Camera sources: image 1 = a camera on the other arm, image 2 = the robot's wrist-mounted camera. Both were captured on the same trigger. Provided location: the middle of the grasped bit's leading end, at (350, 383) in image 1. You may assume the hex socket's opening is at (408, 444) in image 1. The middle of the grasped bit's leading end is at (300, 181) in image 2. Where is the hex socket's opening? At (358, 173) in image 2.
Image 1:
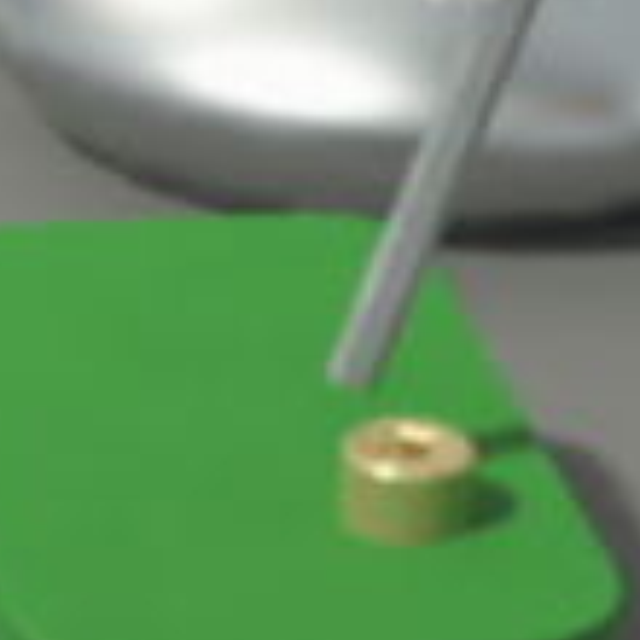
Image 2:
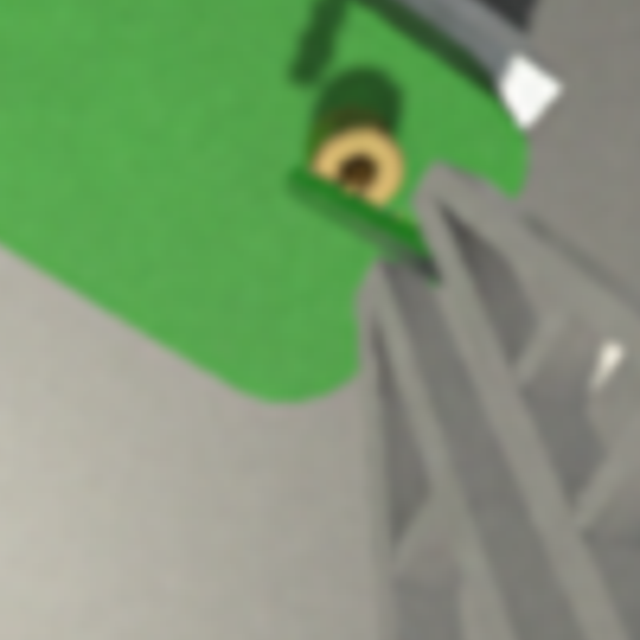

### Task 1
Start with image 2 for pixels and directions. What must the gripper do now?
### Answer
Tilt the grasped bit's tail end 15 degrees left and 12 degrees farther from the camera, pivoting on its tip. Twist it 12 degrees clockwise, as seen from its tail end. Shift the grasped bit 4.8 mm right and 2.3 mm farther from the camera. Then slide it straight in.
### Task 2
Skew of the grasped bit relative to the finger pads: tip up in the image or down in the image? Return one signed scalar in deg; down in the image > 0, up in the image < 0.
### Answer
+19
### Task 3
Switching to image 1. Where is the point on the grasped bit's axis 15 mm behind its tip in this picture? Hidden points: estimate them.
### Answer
(441, 165)
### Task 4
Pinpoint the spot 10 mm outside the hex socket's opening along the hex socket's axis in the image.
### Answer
(418, 293)
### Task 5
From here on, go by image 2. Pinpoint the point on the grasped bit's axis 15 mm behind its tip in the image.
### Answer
(365, 218)
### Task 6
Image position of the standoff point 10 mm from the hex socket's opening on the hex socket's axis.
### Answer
(380, 230)
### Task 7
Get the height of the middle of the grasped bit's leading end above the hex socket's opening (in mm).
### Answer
2.1
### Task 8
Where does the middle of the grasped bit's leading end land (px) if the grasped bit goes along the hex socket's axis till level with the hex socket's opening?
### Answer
(296, 169)
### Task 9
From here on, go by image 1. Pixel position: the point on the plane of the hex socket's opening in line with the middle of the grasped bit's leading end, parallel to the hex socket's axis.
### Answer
(349, 413)
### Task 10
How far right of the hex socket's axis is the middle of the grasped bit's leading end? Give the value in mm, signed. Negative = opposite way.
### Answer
-3.8
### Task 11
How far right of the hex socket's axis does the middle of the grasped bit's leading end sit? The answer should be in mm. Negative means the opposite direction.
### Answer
-3.8
